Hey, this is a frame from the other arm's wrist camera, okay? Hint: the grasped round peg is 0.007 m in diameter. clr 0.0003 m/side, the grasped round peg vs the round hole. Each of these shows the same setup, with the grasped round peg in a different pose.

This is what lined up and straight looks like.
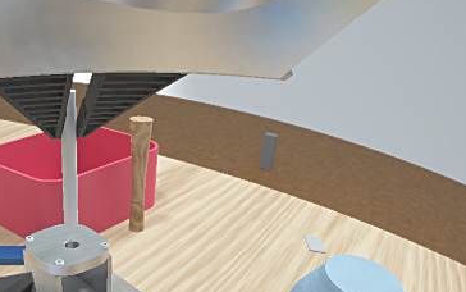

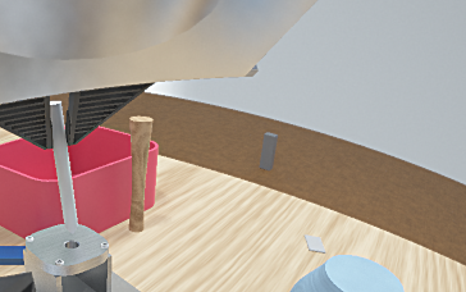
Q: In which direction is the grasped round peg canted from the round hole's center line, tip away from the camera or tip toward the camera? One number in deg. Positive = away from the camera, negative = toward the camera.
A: 1
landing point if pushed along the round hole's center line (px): (72, 235)
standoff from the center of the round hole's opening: 2 mm

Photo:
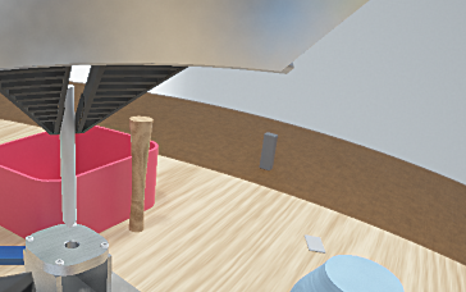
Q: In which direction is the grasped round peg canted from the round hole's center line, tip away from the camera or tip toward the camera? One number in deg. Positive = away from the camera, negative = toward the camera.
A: 0
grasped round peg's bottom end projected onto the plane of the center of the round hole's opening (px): (70, 245)
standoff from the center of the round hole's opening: 11 mm

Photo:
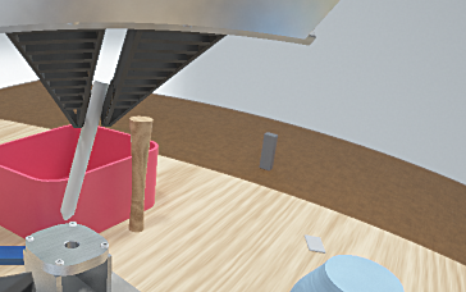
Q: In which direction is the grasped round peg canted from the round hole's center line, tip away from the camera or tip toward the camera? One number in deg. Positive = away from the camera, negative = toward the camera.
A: -1
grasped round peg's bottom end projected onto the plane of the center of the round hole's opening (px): (66, 244)
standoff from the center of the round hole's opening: 15 mm

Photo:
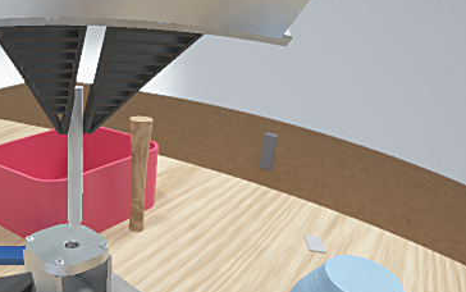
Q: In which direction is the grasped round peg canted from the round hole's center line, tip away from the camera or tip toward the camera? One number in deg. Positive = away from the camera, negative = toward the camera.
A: -3
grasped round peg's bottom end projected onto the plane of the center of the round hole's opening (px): (75, 244)
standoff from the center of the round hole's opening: 10 mm

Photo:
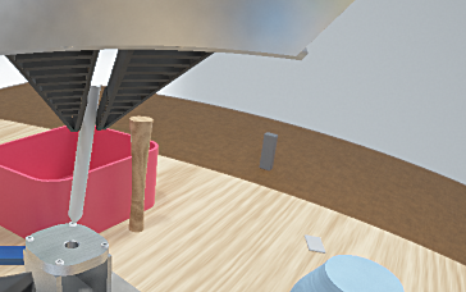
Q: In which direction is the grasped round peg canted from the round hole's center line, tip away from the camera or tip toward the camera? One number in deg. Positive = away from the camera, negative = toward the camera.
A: -1
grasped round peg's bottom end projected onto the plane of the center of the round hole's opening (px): (74, 241)
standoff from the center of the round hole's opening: 11 mm

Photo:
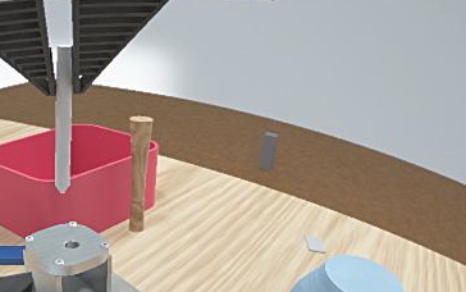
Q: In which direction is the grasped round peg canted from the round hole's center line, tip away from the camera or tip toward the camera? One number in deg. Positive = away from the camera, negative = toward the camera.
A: 2
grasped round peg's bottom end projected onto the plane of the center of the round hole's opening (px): (64, 244)
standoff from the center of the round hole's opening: 29 mm

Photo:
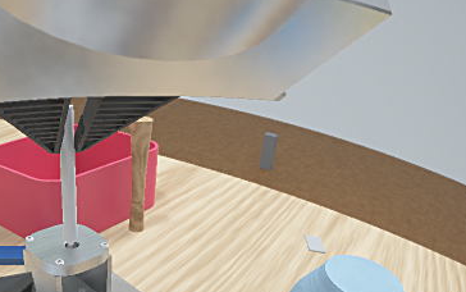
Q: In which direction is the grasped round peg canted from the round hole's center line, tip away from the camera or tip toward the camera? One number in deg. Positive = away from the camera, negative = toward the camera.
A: -4
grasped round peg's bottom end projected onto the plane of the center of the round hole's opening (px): (71, 246)
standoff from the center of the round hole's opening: 1 mm
